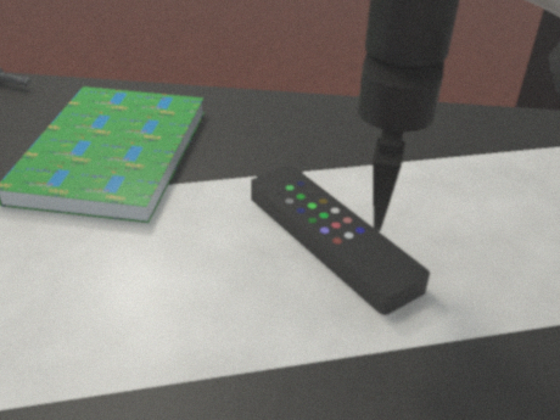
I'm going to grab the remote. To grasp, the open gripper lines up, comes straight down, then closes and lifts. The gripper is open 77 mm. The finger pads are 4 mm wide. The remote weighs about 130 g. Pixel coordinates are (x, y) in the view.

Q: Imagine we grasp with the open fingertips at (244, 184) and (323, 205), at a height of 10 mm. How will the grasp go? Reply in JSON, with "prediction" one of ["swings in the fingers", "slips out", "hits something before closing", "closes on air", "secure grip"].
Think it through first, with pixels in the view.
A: Way in: a finger hits the remote at (325, 197).
Answer: {"prediction": "hits something before closing"}
